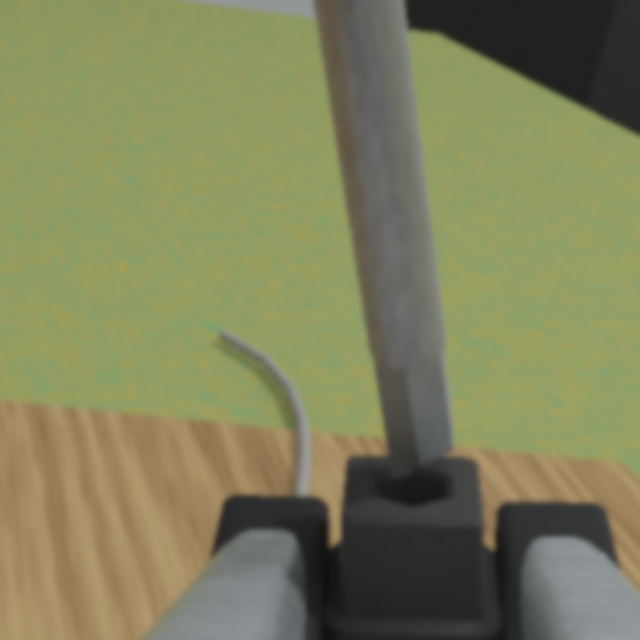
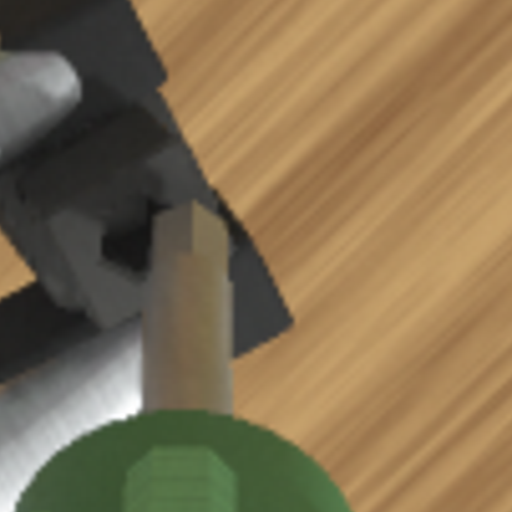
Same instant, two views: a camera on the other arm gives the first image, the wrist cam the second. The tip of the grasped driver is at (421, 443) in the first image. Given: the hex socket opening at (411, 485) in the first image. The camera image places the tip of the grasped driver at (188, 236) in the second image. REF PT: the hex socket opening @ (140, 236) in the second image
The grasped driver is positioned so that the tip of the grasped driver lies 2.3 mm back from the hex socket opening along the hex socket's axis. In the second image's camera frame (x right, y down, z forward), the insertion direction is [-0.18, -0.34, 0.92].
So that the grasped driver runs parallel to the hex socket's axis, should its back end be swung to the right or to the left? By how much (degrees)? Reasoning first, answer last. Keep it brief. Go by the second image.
Tip at (188, 236)
30 mm back along its center line: (184, 419)
If it were straight, that would be at (336, 396)
The difference has a component of 142.5 px to the left
At about 15.11 px/mm, that's 142.5 / 15.11 = 9.4 mm
Its back end leans asin(9.4 / 30) = 18° that way, so its tip points to the right
So: Right, 18°

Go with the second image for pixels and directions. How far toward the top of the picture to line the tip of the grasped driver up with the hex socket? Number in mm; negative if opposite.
-0.7

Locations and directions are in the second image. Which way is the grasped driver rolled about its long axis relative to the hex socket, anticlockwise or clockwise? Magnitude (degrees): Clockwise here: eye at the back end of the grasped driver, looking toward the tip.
Clockwise, 3°

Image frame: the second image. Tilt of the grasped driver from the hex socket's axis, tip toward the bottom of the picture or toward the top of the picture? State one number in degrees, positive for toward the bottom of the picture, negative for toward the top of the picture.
-3
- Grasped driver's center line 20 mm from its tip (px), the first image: (392, 236)
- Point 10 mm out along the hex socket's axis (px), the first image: (411, 365)
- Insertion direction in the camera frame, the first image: [0.03, 0.97, 0.23]
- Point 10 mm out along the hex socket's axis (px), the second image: (183, 284)
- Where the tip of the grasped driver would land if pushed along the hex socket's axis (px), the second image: (178, 225)
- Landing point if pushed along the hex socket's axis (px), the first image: (421, 470)

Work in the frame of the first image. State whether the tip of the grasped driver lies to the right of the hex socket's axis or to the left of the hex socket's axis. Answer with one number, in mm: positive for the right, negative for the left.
0.8

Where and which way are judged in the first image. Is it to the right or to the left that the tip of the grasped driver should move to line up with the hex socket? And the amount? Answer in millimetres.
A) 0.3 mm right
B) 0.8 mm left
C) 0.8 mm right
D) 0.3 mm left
B
